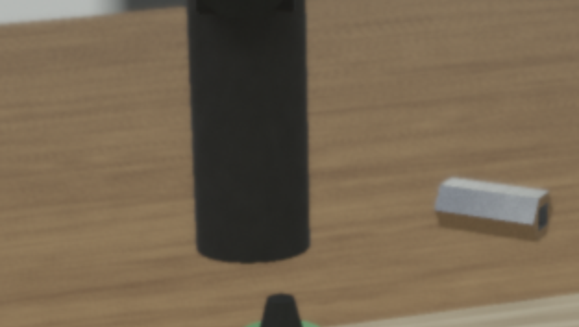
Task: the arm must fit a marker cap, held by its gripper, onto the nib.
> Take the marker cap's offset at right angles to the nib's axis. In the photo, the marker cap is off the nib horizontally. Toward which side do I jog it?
The right side
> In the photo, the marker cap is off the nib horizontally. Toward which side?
The left side
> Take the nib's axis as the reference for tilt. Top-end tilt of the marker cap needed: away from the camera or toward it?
The top end needs tilting 3° toward the camera.
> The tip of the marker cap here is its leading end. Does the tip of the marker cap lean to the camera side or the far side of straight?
It leans to the camera side, by 3°.
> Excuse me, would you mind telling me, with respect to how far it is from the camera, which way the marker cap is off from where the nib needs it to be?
Too far from the camera
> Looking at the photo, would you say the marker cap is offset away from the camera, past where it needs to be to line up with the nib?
Yes
